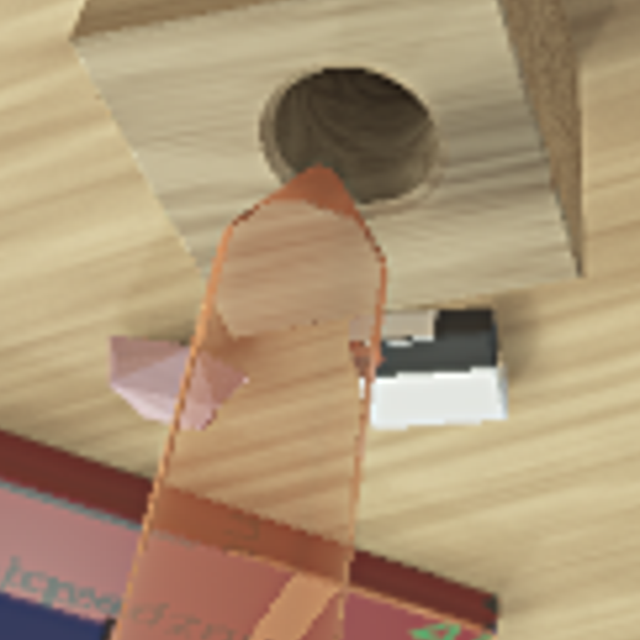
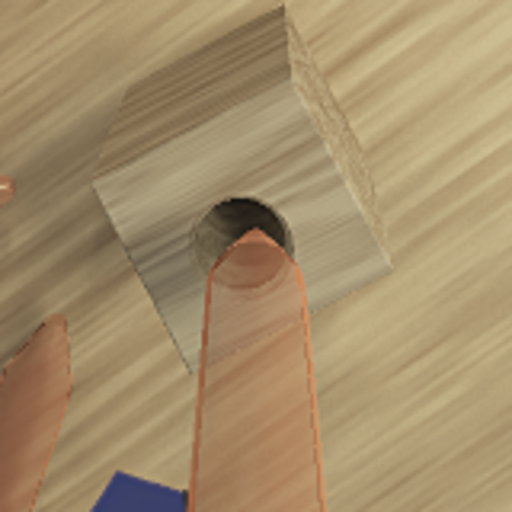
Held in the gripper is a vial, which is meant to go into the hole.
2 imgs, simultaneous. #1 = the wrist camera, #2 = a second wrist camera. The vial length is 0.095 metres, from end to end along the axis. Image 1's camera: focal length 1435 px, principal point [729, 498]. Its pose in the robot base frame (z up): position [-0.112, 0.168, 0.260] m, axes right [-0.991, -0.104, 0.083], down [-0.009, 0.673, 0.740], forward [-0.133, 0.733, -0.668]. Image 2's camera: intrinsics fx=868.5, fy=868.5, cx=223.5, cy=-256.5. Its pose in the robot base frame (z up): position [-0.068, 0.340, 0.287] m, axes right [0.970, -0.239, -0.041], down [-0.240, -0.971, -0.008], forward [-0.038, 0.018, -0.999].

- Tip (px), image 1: [320, 182]
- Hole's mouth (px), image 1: [355, 144]
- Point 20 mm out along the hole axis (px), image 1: [335, 267]
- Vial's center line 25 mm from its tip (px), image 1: [288, 344]
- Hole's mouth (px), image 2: [240, 247]
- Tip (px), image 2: [255, 240]
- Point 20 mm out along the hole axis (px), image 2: [237, 321]
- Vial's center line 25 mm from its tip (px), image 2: [256, 337]
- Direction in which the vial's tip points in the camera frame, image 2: [0.03, 0.01, 1.00]
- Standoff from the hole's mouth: 3 mm
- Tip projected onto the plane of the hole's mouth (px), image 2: [255, 230]
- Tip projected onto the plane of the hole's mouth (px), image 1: [324, 163]
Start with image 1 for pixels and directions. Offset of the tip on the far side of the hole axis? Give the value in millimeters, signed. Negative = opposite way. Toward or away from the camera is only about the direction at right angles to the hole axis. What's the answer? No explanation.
+3
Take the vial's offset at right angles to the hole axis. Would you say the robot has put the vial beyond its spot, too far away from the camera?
Yes
